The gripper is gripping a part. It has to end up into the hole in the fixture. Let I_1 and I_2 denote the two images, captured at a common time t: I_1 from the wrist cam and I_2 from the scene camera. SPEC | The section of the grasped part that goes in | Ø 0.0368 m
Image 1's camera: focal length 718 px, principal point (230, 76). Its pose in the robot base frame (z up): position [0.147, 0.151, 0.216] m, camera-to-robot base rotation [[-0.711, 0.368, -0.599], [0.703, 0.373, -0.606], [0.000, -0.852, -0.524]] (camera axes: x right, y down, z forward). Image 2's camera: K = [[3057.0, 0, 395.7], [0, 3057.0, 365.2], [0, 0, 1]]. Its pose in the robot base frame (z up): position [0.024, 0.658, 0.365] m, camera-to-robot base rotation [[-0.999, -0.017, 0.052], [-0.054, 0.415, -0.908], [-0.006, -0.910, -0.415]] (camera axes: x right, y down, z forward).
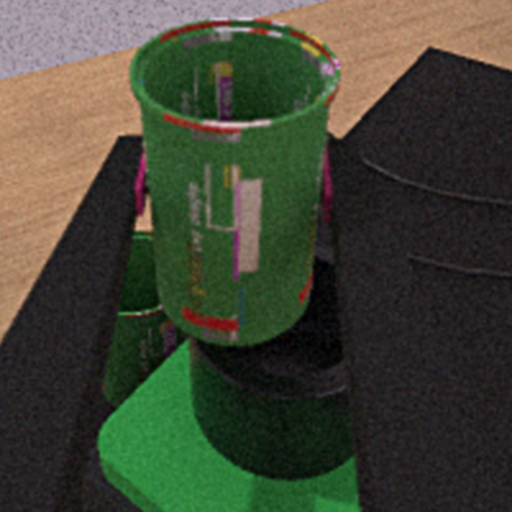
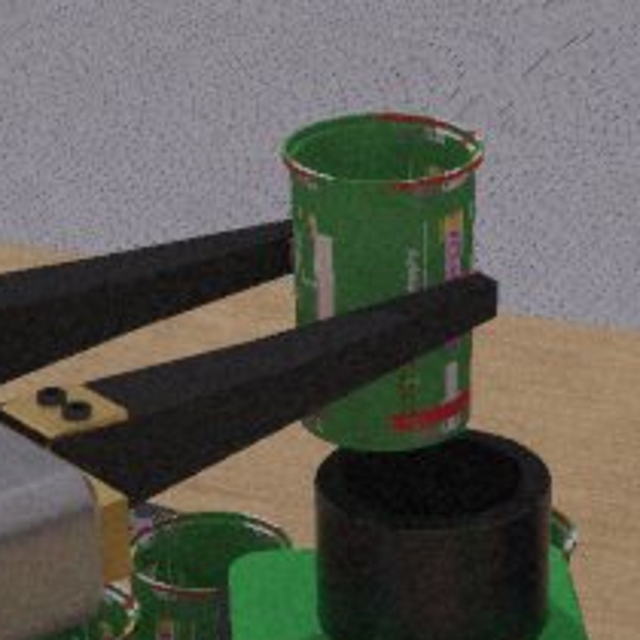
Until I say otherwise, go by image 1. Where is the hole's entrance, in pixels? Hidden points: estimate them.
(287, 307)
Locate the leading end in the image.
(234, 281)
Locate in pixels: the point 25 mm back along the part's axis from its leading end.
(234, 203)
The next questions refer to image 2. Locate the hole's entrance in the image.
(432, 476)
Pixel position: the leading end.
(385, 413)
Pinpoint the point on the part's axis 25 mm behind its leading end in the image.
(384, 307)
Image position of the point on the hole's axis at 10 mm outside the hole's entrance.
(432, 434)
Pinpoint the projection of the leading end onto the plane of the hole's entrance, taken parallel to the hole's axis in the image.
(385, 457)
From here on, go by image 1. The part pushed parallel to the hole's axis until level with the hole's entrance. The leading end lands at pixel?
(233, 311)
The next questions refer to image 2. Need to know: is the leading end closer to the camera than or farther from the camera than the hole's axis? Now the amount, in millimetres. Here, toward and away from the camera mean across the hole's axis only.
9.1 mm farther
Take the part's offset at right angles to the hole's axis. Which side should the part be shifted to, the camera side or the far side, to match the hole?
The camera side, 9.1 mm.
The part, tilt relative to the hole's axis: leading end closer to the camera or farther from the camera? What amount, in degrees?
0°
